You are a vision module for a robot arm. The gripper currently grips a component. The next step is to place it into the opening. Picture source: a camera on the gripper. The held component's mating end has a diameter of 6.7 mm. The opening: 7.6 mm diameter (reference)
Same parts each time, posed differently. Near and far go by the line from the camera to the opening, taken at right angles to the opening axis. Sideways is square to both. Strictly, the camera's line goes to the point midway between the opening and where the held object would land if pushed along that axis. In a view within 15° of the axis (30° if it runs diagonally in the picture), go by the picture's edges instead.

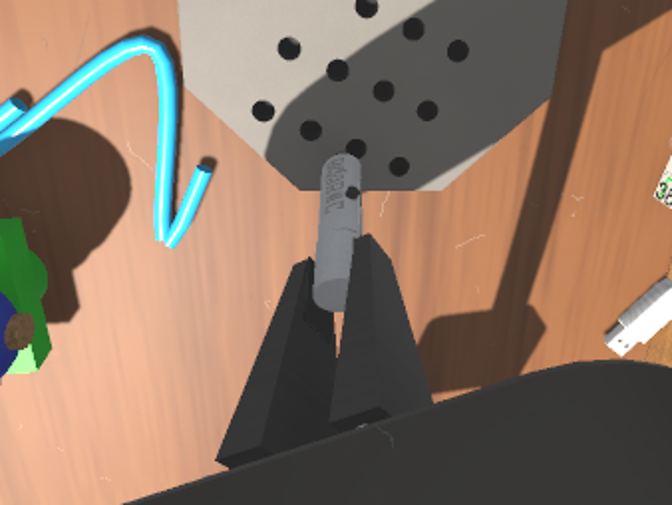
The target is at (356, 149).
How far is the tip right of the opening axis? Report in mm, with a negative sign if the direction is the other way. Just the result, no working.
-6
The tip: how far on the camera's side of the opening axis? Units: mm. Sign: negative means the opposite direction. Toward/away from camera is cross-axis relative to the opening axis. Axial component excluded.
-2
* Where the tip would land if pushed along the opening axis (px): (341, 157)

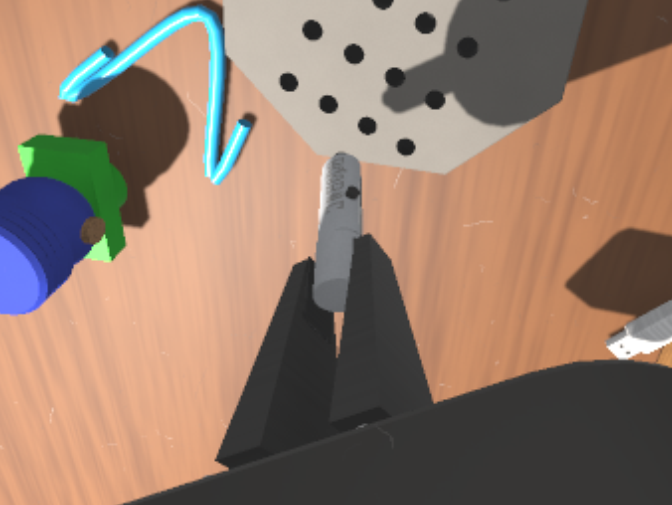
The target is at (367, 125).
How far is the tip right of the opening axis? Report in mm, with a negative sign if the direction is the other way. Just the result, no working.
-3
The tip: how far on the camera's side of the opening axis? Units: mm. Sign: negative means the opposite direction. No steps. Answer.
-4
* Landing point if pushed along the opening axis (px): (355, 130)

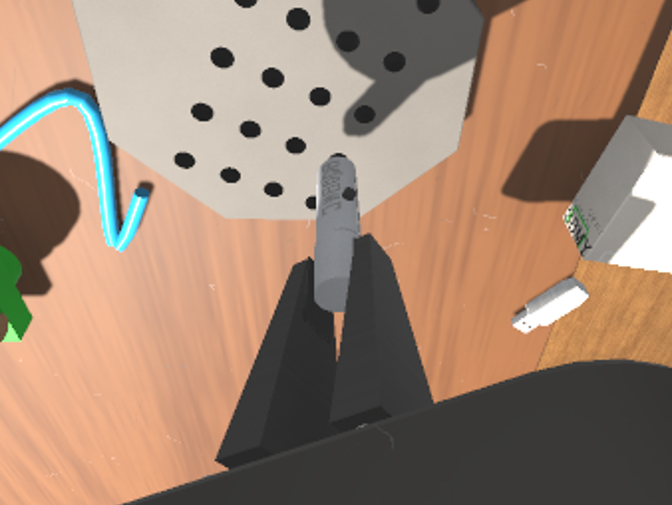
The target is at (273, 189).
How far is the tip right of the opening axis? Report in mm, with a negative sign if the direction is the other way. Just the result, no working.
23
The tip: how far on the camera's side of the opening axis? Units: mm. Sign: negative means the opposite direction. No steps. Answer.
24
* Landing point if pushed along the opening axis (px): (335, 144)

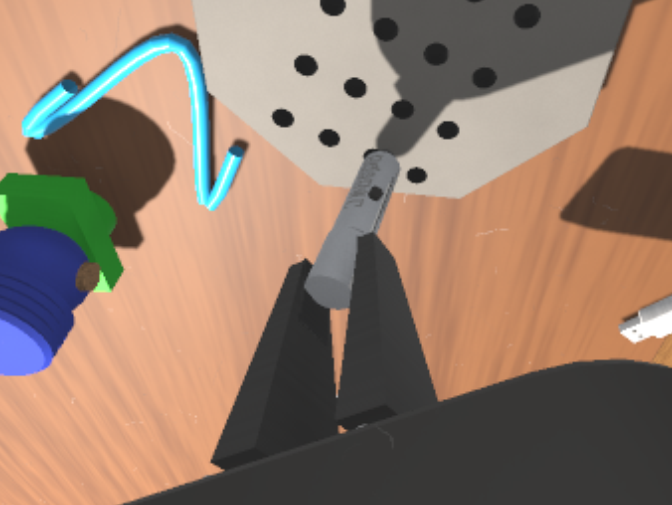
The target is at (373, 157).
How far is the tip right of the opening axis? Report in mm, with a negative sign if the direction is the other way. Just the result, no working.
4
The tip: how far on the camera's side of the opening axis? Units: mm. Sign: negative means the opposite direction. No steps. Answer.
3
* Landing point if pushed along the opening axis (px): (386, 151)

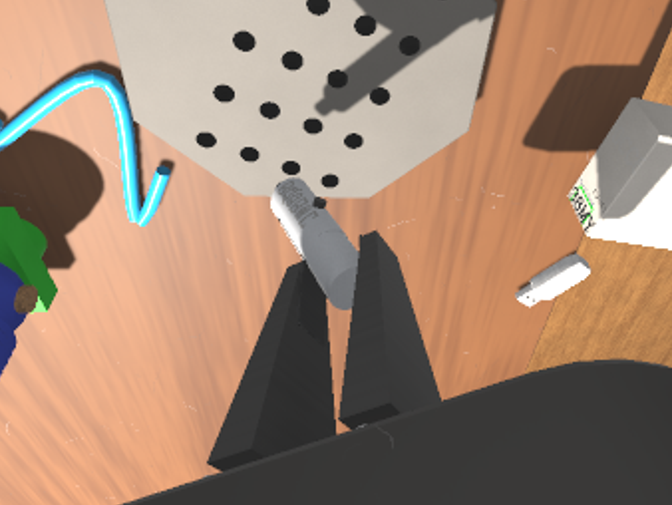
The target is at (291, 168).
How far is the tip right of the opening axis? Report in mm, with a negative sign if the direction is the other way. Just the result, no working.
-2
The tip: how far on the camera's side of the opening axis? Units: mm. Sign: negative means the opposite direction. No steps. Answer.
13
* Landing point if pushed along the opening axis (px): (288, 143)

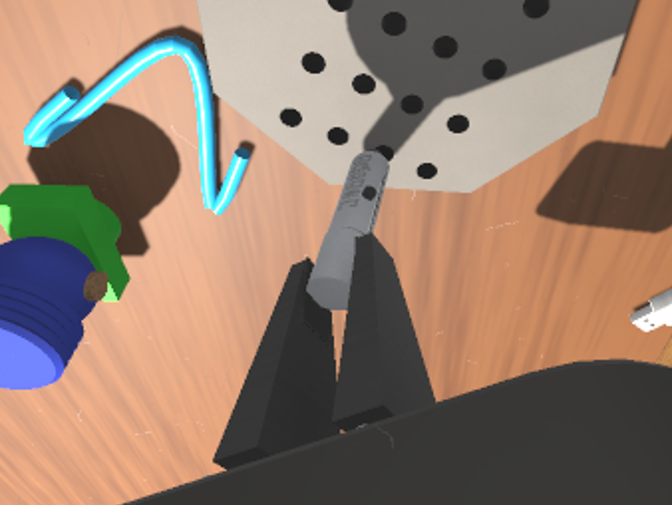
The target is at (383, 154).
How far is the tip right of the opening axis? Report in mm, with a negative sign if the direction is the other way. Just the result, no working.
-3
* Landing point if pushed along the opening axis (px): (373, 153)

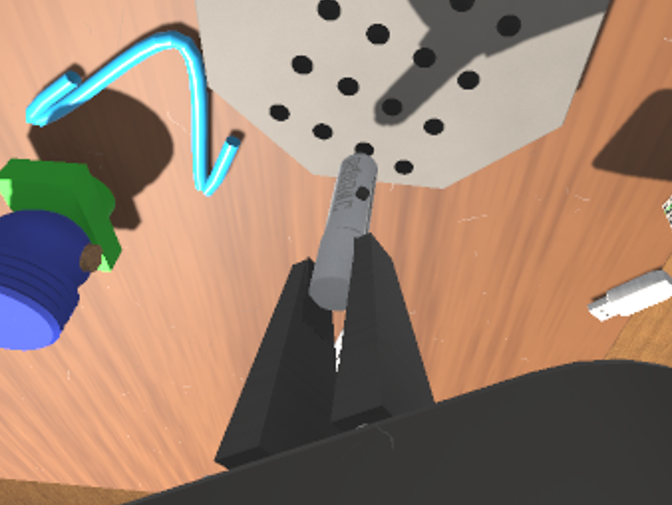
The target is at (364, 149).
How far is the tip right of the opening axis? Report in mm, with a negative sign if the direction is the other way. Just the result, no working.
-1
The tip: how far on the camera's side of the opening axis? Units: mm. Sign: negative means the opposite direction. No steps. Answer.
7
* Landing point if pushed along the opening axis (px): (364, 135)

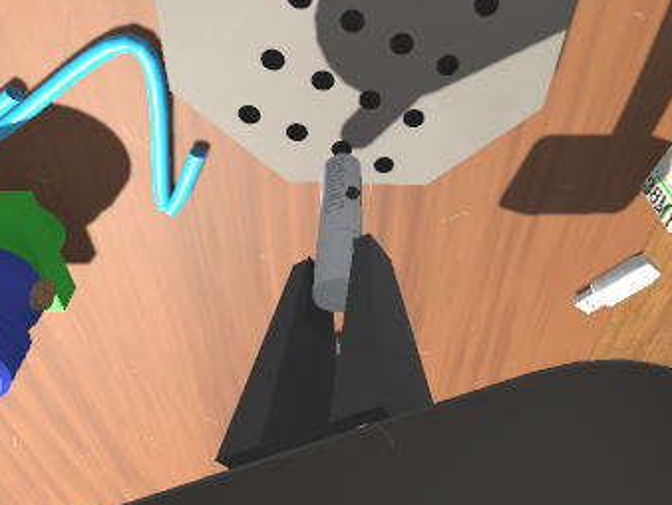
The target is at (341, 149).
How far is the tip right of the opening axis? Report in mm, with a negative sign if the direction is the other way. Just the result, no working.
0
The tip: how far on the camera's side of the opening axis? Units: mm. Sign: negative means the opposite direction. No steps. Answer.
0
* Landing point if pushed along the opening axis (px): (341, 149)
